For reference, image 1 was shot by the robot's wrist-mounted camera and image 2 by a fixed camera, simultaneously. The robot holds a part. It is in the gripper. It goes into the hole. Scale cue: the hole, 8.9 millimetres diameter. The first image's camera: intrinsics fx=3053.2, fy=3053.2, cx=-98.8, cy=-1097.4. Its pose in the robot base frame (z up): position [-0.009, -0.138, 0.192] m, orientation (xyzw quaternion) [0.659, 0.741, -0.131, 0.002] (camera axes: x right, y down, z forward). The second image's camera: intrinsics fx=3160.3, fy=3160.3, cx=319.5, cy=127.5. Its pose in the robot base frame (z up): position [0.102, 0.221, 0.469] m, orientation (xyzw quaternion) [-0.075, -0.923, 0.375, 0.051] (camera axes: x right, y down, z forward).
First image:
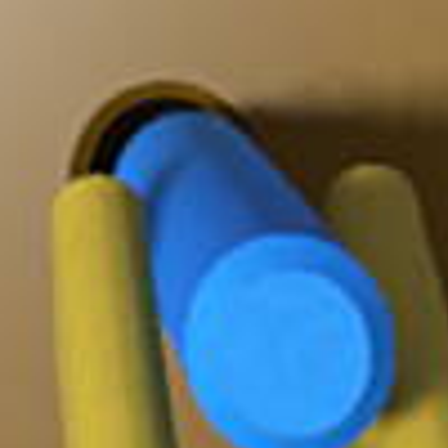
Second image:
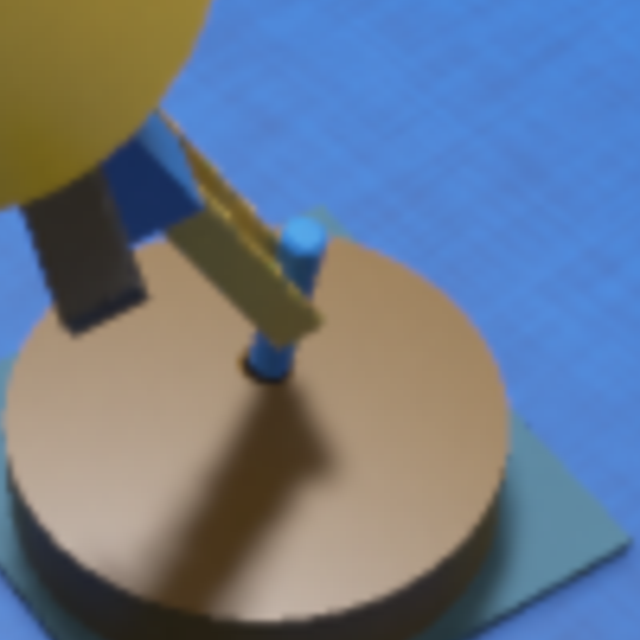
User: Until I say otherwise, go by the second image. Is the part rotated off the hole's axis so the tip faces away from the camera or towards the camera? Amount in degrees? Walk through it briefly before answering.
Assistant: Tip at (270, 361)
30 mm back along its center line: (295, 272)
If it were straight, that would be at (274, 251)
The difference has a component of 18.3 px towards the camera
At about 4.21 px/mm, that's 18.3 / 4.21 = 4.3 mm
Its back end leans asin(4.3 / 30) = 8° that way, so its tip points away from the camera
Answer: away, 8°

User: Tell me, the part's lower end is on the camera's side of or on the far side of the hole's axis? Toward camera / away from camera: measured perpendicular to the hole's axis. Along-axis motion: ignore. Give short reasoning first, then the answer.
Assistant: The second image: tip at (270, 361), hole at (267, 362)
The first image: tip at (190, 193), hole at (170, 189)
Let g be the gap along the axis, d the offset away from the second image's camera, and s the offset to the right in the second image
s ≈ 0.6 mm
In the second image it looks 0.4 mm out along the axis: 0.65 g + 0.76 d = 0.4
In the first image it looks 1.0 mm across the axis (right is positive): -1.0 d - 0.09 s = 1.0
Solving: g = 1.8 mm, d = -1.1 mm
Answer: camera's side

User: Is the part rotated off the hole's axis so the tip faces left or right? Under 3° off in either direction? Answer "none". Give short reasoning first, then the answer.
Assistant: Tip at (270, 361)
30 mm back along its center line: (295, 272)
If it were straight, that would be at (274, 251)
The difference has a component of 21.2 px right
At about 5.66 px/mm, that's 21.2 / 5.66 = 3.7 mm
Its back end leans asin(3.7 / 30) = 7° that way, so its tip points left
Answer: left

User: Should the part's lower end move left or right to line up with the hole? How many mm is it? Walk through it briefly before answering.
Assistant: Tip at (270, 361), hole at (267, 362)
Gap along the axis ≈ 1.8 mm
Pushed straight in, it lands at (269, 367)
Its miss has a component of 3.1 px right
Scale that way ≈ 5.43 px/mm
Offset = 3.1 / 5.43 = 0.6 mm
Answer: left, 0.6 mm
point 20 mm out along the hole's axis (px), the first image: (131, 282)
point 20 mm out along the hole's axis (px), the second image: (269, 291)
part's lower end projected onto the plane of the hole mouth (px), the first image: (193, 186)

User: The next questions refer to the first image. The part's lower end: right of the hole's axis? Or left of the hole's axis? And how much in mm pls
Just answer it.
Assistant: right, 1.2 mm

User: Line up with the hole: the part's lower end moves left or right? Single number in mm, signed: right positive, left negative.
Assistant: -1.2

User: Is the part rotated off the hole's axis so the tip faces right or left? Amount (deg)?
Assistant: left, 10°

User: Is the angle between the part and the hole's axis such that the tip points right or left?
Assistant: left
